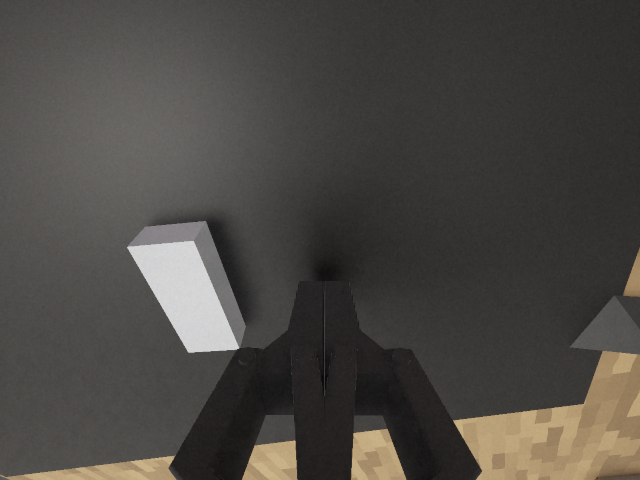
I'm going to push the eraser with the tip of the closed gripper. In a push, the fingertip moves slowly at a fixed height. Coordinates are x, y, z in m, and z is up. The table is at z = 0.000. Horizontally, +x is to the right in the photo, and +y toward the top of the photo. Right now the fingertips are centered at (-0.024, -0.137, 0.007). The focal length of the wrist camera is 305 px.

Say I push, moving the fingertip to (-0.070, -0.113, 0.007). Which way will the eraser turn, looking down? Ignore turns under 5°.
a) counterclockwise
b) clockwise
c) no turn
a
